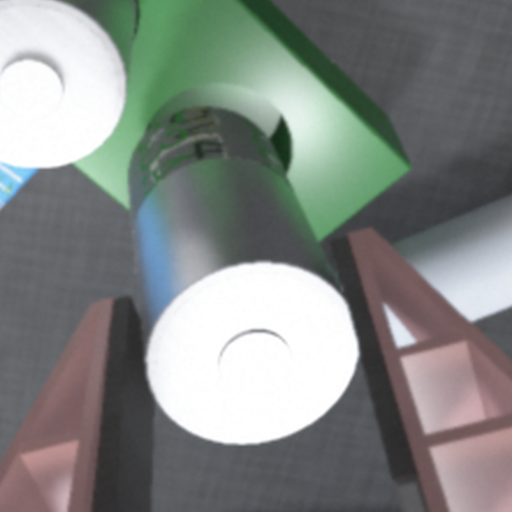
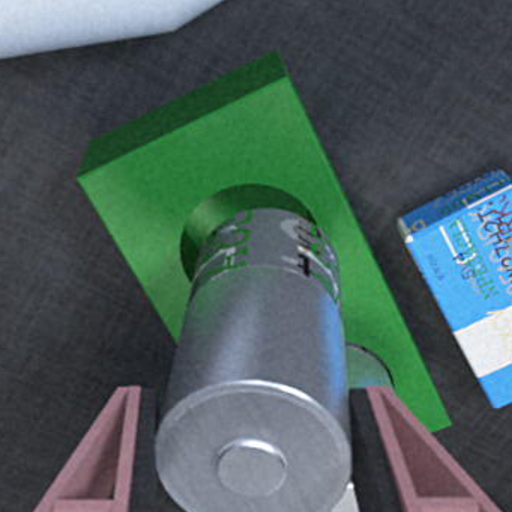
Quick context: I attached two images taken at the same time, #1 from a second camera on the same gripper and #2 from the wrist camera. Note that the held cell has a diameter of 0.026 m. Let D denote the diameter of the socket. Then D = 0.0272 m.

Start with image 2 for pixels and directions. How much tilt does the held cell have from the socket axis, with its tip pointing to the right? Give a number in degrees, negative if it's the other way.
+7
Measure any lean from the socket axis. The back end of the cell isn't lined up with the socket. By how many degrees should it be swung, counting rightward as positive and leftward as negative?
+7°
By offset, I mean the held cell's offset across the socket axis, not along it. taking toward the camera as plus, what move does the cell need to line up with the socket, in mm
+1.0 mm
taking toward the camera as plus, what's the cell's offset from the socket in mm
-1.0 mm
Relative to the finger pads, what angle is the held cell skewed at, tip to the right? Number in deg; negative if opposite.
+7
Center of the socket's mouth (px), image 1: [217, 152]
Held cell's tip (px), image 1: [202, 175]
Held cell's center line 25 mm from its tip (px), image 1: [223, 250]
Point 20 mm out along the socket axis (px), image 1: [222, 212]
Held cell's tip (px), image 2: [267, 271]
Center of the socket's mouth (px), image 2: [250, 249]
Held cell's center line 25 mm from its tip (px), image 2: [261, 351]
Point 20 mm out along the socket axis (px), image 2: [257, 302]
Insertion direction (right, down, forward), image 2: [-0.01, -0.40, 0.92]
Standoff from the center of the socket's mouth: 7.8 mm
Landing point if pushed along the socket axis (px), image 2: [264, 252]
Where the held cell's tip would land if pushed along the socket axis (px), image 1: [201, 153]
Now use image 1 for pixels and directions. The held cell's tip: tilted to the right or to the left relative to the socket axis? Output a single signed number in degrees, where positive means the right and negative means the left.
-6
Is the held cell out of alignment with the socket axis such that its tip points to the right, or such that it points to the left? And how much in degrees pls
6° left
